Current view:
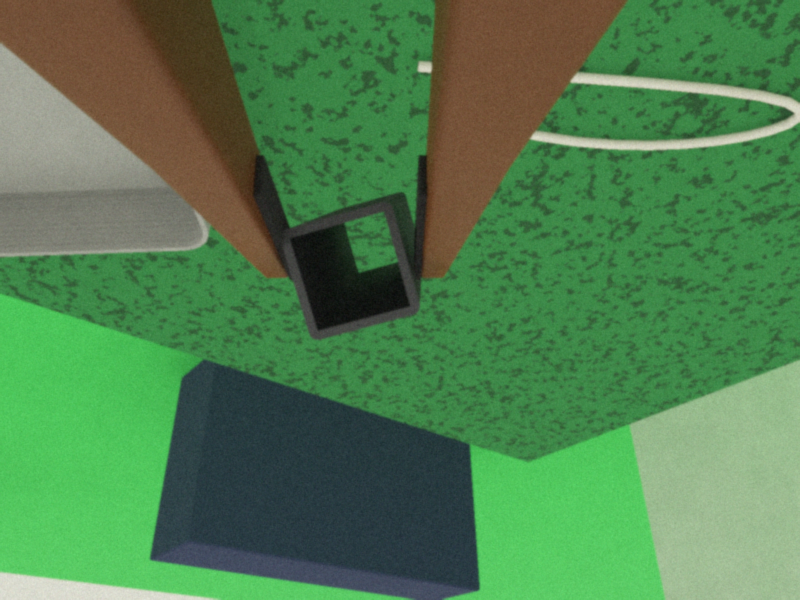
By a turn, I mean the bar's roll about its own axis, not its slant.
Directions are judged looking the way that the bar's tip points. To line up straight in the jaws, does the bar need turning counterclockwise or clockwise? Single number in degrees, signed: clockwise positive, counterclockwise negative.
16
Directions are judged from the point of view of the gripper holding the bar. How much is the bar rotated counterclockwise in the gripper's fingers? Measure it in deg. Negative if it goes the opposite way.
16
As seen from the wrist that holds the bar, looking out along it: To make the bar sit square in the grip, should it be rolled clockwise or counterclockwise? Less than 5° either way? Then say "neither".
clockwise
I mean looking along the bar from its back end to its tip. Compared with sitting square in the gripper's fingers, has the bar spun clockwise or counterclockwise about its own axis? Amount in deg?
16° counterclockwise
